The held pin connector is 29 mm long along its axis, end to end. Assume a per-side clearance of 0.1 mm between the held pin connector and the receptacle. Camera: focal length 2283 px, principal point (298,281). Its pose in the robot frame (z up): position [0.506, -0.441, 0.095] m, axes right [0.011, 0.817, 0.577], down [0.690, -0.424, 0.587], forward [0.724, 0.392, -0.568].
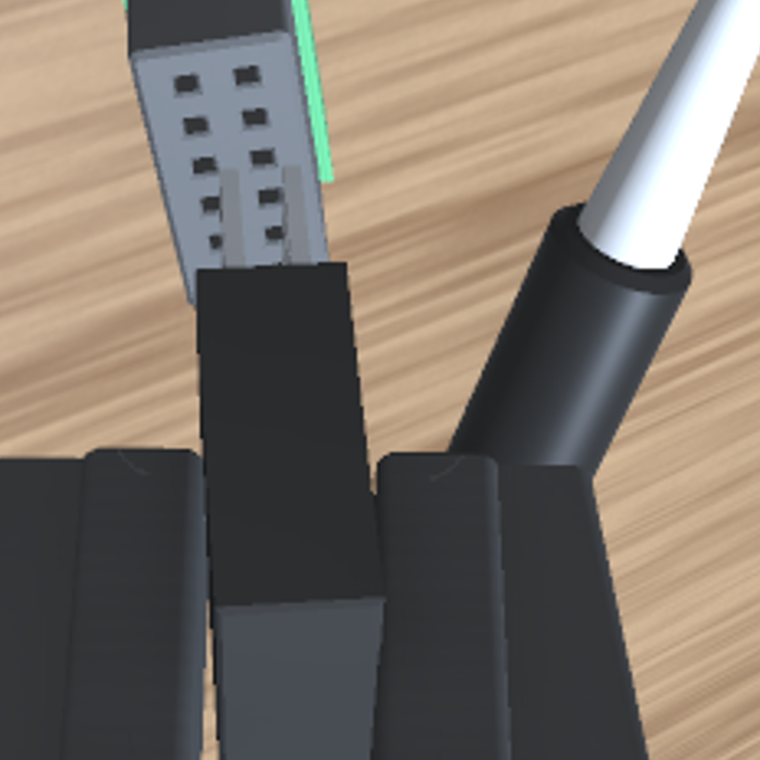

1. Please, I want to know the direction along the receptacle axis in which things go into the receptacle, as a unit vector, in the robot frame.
[-0.07, 0.51, -0.86]

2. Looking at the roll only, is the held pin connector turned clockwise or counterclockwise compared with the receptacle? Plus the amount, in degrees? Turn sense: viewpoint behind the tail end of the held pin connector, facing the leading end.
Clockwise, 7°

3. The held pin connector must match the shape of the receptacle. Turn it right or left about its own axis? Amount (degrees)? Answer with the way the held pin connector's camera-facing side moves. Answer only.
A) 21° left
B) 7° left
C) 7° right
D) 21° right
B

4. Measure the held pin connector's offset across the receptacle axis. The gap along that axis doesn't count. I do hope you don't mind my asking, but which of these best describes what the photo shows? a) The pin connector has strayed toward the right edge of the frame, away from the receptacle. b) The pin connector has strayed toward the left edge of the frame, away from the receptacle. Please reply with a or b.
a

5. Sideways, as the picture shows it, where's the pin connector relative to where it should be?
Too far right

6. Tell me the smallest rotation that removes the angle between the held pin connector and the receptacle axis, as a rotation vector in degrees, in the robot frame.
[0, -1, -1]

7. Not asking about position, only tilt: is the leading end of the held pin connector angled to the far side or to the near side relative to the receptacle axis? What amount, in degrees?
Near side, 1°

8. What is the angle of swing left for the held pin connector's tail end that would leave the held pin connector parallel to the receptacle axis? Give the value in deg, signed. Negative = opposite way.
0
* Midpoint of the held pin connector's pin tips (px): (260,272)
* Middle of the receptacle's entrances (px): (236,183)
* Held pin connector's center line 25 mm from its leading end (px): (291,648)
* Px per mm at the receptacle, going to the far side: 11.2
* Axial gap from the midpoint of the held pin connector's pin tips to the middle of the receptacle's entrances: 6.7 mm
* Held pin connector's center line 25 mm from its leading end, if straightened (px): (292,642)
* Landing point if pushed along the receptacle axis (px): (253,187)
